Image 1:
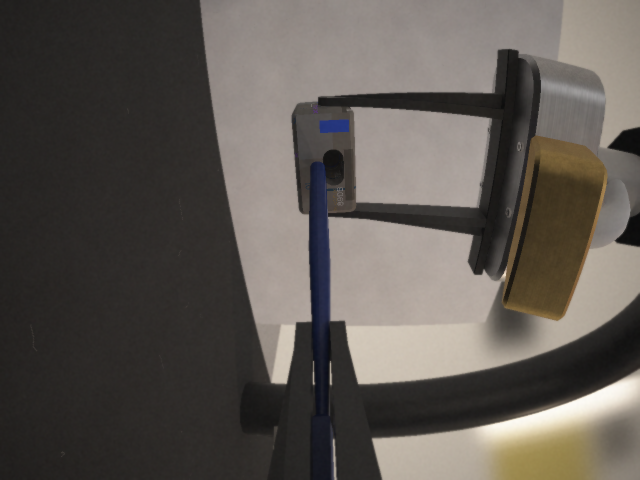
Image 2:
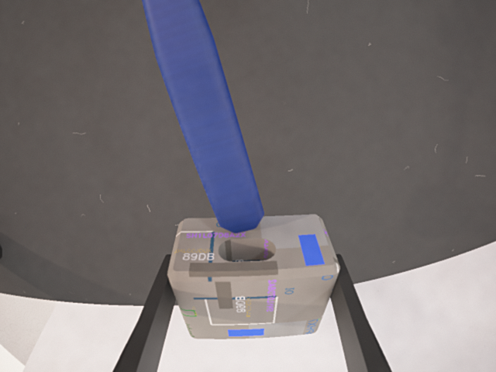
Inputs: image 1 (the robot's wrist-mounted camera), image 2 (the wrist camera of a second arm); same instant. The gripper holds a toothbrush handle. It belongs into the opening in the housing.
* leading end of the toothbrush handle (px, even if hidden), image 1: x=318, y=171
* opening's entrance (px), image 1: x=333, y=167
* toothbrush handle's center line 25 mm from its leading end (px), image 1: x=318, y=201
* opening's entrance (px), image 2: x=247, y=249
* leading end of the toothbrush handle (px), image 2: x=244, y=227
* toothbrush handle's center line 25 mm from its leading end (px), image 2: x=221, y=161
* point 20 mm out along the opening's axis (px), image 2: x=246, y=197
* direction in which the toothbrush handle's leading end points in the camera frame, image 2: [0.25, 0.83, 0.50]
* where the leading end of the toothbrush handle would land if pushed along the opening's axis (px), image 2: x=244, y=233
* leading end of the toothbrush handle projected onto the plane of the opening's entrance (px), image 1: x=318, y=169

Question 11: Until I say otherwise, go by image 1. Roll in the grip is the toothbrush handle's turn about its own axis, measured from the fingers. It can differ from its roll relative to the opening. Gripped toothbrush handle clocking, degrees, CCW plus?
+4°

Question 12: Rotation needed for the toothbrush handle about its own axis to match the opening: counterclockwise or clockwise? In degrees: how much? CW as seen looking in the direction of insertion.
2 deg clockwise

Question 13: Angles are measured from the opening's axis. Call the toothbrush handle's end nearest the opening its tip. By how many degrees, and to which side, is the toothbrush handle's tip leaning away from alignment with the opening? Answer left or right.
2 degrees, right

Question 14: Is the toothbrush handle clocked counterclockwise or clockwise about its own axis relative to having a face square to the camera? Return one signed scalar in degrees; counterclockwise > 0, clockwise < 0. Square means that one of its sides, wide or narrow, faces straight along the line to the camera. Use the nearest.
4

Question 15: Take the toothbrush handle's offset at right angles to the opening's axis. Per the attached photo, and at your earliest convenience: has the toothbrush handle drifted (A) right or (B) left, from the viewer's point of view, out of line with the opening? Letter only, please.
B

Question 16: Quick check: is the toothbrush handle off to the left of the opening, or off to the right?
It's off to the left.

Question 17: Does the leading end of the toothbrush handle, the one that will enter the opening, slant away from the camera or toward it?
toward

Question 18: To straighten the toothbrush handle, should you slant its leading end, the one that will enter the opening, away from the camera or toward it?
away
